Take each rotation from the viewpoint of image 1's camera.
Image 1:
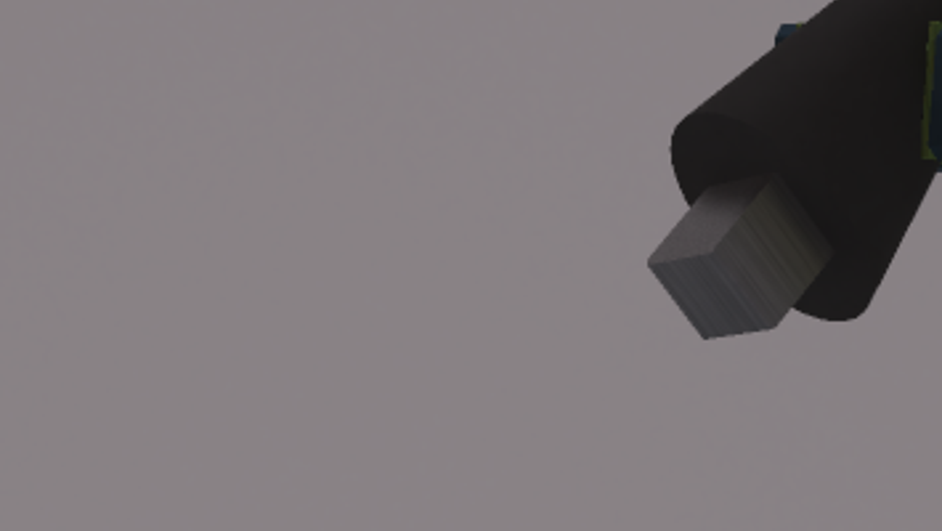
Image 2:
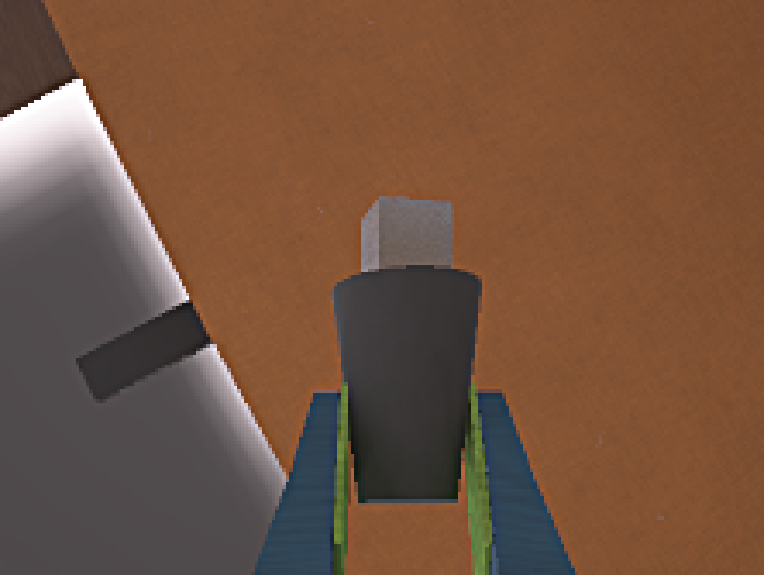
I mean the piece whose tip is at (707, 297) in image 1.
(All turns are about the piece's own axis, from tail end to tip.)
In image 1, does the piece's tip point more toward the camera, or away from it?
toward
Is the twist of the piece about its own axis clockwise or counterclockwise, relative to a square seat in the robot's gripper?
counterclockwise
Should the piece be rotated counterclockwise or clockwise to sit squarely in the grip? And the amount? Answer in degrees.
clockwise, 13°
